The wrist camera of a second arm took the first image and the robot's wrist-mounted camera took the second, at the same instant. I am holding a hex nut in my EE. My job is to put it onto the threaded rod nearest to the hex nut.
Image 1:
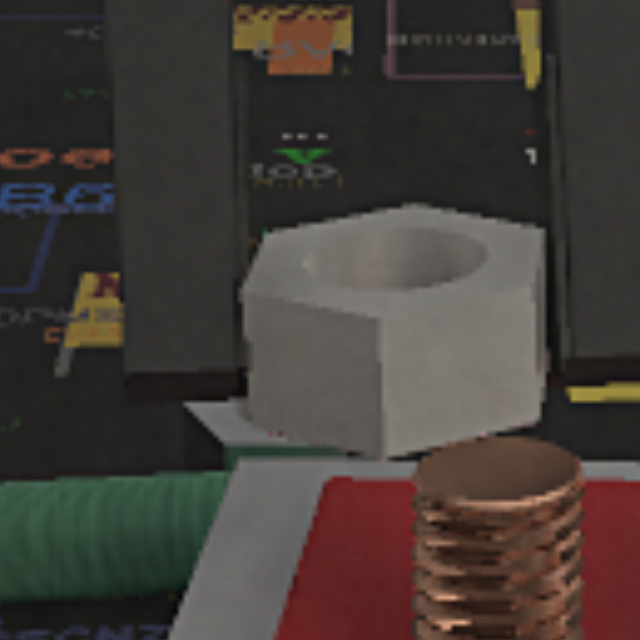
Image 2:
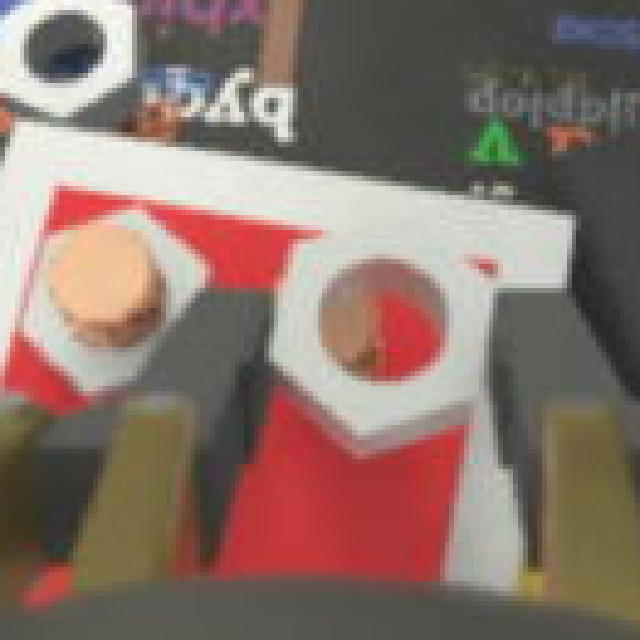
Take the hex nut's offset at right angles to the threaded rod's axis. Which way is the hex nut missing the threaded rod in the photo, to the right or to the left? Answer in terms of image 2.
It's missing it to the right.

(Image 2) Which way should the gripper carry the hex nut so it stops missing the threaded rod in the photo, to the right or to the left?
It should carry it to the left.

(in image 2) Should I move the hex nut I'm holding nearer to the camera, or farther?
I should move it farther.

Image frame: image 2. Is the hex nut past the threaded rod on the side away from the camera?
No

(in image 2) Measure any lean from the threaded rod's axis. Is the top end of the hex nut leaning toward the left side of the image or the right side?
Right side
